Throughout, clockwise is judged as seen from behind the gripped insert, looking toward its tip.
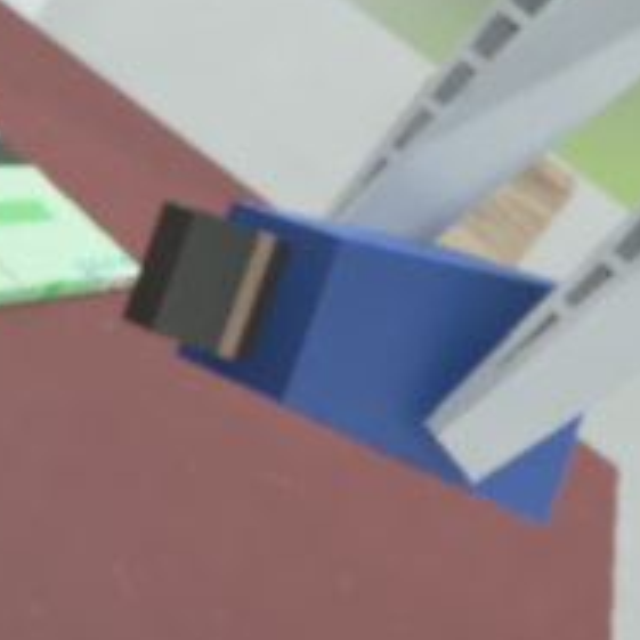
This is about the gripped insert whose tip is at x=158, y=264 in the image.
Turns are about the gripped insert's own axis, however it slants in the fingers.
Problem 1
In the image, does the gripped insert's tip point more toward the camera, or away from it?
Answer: Toward
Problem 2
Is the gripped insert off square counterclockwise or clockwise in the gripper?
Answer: Clockwise
